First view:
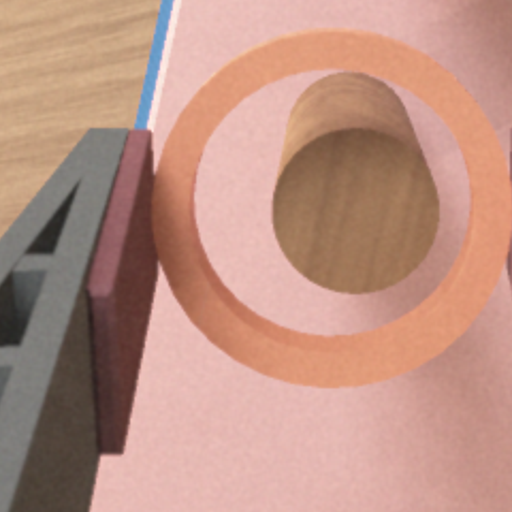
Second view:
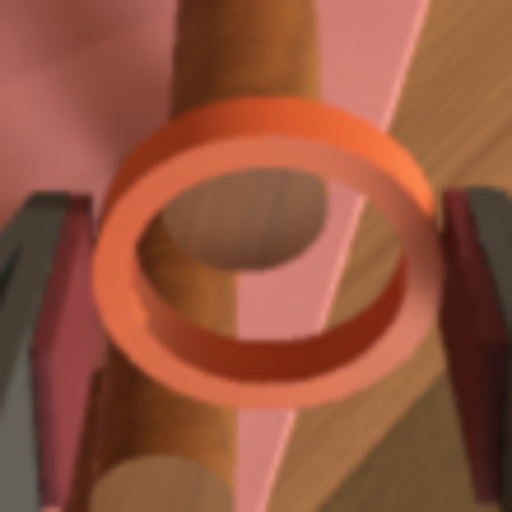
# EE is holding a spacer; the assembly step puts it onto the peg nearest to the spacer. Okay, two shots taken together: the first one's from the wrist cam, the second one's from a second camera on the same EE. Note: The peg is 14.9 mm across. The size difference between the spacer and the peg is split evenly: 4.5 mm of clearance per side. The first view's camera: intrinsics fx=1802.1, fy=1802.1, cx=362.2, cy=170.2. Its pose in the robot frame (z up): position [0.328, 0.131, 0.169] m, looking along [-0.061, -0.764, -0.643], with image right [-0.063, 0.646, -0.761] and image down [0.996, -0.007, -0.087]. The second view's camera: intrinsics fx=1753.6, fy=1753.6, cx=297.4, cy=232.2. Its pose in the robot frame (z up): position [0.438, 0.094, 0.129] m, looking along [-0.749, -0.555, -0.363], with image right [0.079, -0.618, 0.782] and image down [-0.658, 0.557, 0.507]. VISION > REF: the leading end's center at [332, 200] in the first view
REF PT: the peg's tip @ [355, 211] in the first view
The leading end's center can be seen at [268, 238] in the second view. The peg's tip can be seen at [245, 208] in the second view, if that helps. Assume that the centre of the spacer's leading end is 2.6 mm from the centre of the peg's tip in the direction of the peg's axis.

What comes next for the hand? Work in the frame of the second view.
It's lined up and straight, so slide it straight on.
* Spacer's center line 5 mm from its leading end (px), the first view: [332, 210]
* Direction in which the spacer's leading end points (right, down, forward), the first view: [-0.02, -0.14, 0.99]
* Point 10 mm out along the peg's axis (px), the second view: [244, 277]
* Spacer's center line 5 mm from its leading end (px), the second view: [268, 273]
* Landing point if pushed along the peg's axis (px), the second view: [268, 220]
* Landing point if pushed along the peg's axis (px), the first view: [332, 196]
